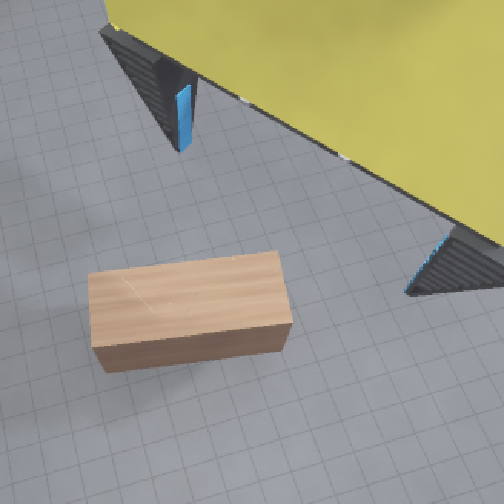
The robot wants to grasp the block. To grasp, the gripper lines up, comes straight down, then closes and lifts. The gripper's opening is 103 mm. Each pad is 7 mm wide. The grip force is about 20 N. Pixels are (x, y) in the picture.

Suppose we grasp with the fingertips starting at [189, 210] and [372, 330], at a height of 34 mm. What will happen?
A finger catches its edge, and pushes it aside.
